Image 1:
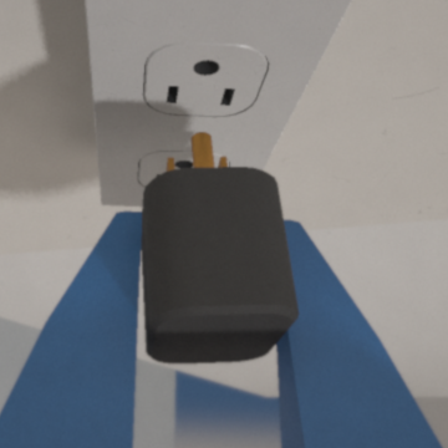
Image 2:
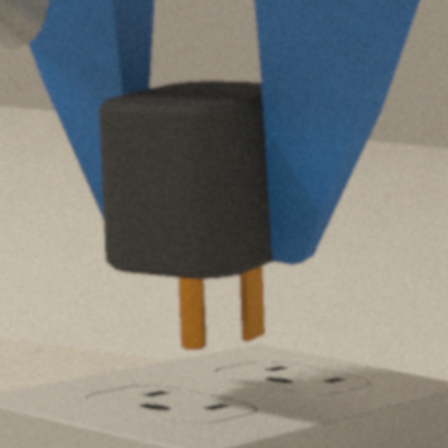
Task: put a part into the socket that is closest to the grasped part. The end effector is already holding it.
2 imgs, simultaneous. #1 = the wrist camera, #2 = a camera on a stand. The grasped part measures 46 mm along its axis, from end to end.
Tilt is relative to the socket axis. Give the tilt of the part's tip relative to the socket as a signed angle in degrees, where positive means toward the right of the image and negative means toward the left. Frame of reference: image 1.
-5°
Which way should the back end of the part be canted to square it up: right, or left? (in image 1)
It should be canted left.
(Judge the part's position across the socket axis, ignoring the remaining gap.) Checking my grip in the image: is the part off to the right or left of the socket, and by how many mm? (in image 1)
Left, 1.1 mm
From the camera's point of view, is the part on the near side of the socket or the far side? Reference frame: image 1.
The far side.
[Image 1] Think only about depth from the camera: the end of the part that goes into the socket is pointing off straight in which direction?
Away from the camera
